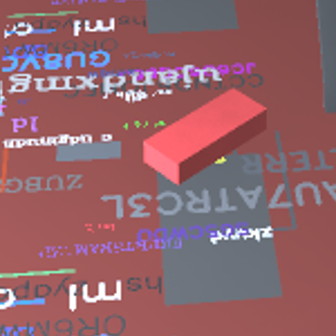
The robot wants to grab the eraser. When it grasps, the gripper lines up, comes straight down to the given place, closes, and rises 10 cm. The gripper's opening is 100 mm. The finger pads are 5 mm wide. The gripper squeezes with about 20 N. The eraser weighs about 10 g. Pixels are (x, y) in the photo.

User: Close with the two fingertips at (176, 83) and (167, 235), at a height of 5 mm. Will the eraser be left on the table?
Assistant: Yes
